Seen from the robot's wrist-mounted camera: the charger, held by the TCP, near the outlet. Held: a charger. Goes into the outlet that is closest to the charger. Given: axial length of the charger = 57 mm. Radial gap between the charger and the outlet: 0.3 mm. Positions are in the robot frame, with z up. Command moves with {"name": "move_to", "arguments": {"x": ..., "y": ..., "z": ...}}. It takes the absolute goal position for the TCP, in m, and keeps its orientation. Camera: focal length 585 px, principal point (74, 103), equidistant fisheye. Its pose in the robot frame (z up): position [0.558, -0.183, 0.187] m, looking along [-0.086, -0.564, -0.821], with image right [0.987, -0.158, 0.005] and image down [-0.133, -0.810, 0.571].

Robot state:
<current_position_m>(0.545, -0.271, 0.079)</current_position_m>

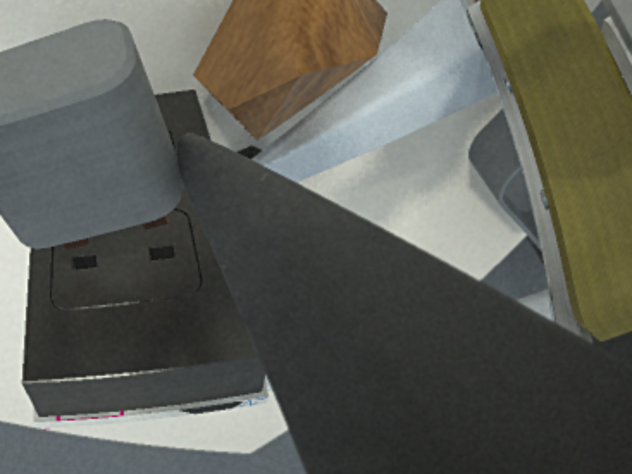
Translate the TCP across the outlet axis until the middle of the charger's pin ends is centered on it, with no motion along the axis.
{"name": "move_to", "arguments": {"x": 0.546, "y": -0.271, "z": 0.078}}
